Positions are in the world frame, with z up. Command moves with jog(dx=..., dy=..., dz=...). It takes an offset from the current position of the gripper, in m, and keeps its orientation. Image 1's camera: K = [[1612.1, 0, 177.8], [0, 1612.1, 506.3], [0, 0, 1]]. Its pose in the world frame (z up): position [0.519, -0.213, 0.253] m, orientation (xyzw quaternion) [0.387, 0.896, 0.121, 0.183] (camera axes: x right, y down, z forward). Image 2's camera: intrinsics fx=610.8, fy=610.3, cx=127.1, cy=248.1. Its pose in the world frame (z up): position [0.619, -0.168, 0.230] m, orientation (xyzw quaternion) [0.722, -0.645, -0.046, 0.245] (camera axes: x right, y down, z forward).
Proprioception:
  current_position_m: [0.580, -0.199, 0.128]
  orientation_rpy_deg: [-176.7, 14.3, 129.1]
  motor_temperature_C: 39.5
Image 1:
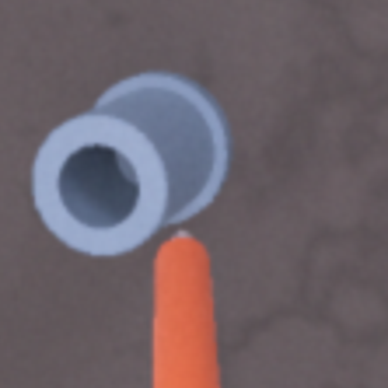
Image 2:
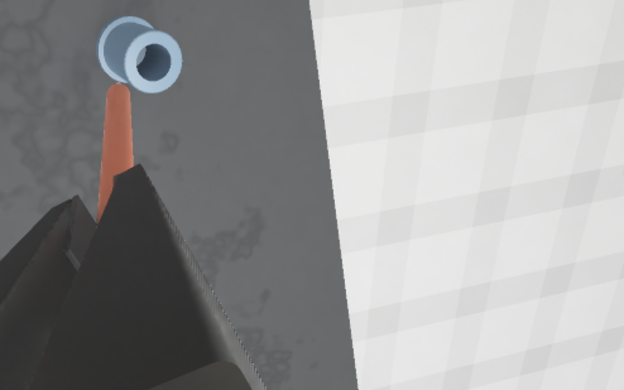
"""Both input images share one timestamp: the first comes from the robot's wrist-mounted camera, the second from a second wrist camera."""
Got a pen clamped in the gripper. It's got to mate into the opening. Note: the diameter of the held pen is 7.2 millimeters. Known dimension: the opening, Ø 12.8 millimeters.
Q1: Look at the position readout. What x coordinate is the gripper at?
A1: 0.580 m

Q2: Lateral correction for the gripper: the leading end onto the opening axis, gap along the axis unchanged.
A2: jog(dx=0.007, dy=-0.014, dz=0.000)
